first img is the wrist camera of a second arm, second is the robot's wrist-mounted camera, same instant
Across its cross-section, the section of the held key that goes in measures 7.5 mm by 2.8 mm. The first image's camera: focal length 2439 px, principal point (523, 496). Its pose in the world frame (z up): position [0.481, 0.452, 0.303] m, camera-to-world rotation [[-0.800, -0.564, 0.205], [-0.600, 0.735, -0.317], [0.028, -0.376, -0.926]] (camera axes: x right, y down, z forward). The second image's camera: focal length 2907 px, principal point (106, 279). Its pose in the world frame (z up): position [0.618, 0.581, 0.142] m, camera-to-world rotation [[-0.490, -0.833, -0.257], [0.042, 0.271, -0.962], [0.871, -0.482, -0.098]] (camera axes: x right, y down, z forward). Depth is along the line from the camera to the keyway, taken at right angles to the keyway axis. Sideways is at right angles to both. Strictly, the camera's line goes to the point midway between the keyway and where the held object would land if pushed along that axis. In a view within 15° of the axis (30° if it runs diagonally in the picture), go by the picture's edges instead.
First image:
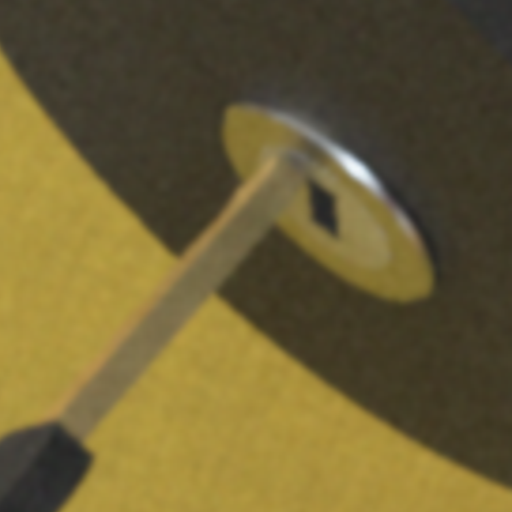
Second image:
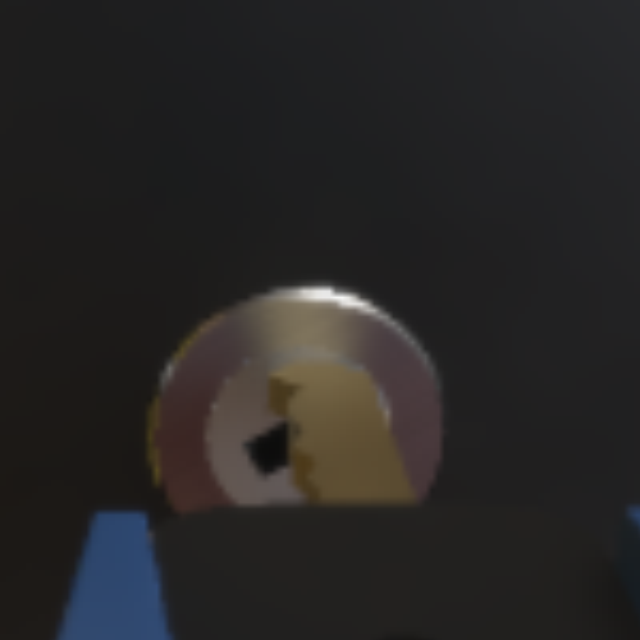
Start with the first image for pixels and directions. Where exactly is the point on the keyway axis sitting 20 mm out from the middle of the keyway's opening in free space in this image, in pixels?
(163, 384)
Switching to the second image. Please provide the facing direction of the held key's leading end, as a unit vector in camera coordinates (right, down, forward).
[-0.03, -0.29, 0.96]
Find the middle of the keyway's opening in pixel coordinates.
(299, 435)
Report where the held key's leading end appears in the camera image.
(312, 378)
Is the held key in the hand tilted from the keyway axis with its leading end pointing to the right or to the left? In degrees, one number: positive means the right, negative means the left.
1
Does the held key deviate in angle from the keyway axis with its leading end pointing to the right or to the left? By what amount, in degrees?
right, 1°
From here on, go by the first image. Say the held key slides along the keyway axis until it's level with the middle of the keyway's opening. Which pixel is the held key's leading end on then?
(289, 167)
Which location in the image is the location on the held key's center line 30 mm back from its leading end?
(45, 447)
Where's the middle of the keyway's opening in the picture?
(323, 208)
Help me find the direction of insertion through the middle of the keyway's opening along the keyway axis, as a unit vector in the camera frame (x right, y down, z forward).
[0.61, -0.73, 0.32]
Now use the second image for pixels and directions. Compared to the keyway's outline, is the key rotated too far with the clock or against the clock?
with
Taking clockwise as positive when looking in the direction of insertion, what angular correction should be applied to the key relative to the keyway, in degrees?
-30°
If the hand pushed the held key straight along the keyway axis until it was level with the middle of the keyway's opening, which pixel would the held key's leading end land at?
(312, 378)
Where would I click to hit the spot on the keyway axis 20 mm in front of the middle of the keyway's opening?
(330, 531)
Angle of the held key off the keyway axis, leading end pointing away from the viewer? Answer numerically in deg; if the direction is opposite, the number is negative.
-1
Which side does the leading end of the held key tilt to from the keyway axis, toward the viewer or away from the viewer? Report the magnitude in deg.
toward, 1°
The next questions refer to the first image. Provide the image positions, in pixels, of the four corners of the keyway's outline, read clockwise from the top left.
(306, 174), (336, 194), (340, 241), (311, 221)
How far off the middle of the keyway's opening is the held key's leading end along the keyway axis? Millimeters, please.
0.2 mm
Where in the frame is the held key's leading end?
(287, 169)
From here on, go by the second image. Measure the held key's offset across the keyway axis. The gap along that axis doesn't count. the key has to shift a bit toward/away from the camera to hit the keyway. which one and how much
away, 3.9 mm
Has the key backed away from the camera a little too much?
No
